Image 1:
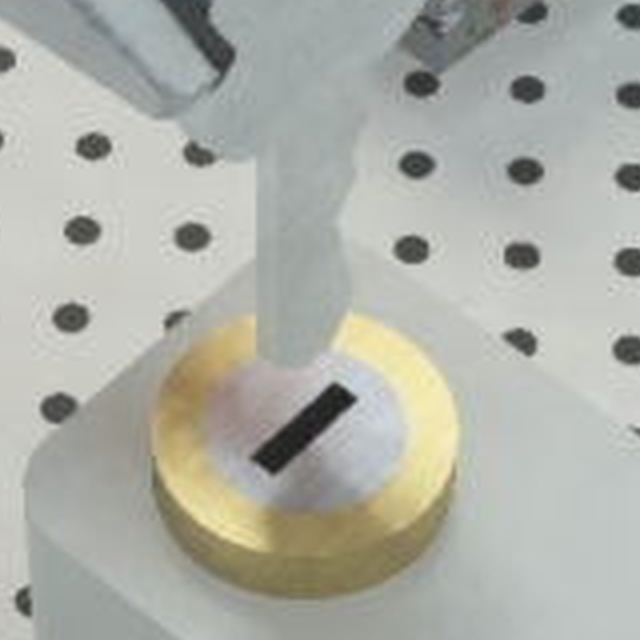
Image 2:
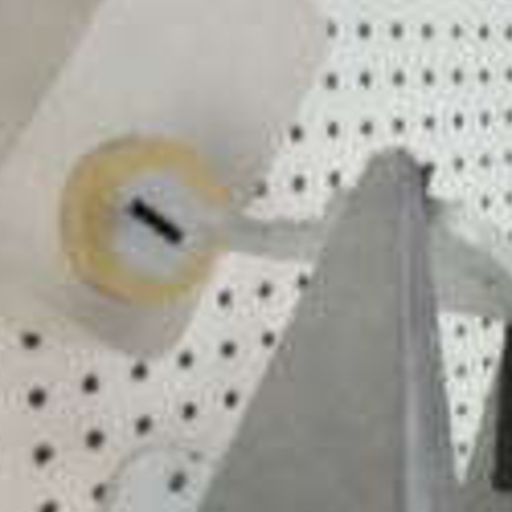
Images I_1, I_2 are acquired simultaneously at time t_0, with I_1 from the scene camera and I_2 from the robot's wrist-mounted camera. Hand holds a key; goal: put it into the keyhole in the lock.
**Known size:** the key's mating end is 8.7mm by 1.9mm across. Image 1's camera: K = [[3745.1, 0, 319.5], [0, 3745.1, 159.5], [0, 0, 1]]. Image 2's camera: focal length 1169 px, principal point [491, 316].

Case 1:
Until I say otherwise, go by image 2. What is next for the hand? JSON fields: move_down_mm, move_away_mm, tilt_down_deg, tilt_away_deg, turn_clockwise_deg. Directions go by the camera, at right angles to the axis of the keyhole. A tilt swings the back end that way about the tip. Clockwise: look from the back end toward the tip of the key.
{"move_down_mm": 0.2, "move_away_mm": -0.1, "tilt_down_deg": 0, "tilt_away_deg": 0, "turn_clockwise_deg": 0}
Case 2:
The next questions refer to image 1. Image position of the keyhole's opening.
[304, 428]
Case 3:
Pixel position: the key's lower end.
[308, 349]
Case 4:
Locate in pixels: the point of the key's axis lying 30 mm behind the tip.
[314, 63]
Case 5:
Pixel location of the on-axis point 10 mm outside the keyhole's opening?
[306, 344]
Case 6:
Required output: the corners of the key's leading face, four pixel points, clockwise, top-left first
[285, 353], [310, 330], [331, 345], [306, 367]
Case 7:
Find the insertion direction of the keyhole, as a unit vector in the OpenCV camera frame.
[-0.02, 0.64, 0.77]
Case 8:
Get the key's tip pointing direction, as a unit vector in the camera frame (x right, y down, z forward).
[-0.01, 0.64, 0.77]
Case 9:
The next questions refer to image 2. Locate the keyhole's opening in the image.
[156, 222]
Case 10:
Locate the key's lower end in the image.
[204, 226]
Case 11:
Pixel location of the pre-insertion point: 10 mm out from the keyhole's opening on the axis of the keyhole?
[205, 228]
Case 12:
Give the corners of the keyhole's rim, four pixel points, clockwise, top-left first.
[135, 195], [184, 232], [176, 247], [126, 211]
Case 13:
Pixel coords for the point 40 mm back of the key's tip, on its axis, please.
[446, 259]
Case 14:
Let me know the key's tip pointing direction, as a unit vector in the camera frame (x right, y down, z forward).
[-0.79, -0.13, 0.60]
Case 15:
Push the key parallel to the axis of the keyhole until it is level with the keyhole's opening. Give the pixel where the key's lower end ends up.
[157, 220]
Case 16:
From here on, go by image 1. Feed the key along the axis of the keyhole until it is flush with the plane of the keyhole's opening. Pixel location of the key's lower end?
[306, 430]
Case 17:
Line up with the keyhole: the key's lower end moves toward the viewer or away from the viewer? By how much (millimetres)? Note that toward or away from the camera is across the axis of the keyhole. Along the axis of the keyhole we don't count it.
away, 0.1 mm
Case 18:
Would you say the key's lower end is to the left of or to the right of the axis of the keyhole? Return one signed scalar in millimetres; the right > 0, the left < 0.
+0.2
